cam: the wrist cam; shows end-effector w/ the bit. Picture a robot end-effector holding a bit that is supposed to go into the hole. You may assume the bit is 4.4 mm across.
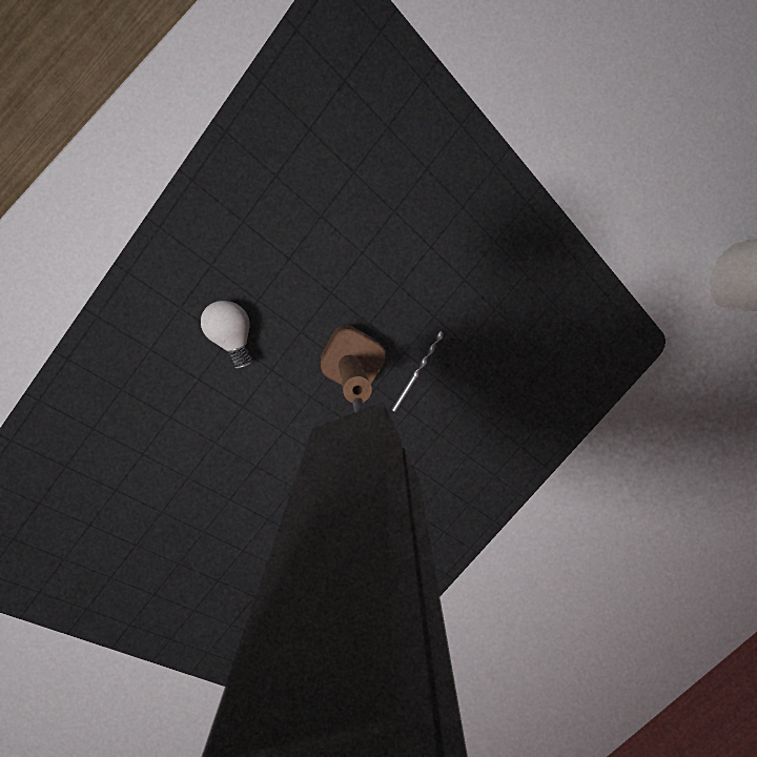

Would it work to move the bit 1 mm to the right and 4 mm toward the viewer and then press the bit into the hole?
No. That move goes the wrong way. Swing the bit's tail end 3° toward the viewer, pivoting on its leading end. Move the bit 1 mm to the right and 4 mm away from the viewer. Then push it straight in.
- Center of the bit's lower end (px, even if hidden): (358, 402)
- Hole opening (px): (357, 390)
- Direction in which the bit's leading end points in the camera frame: [-0.18, -0.31, 0.93]
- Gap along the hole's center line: 25 mm
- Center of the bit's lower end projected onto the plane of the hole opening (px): (352, 384)
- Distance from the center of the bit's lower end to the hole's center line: 4 mm
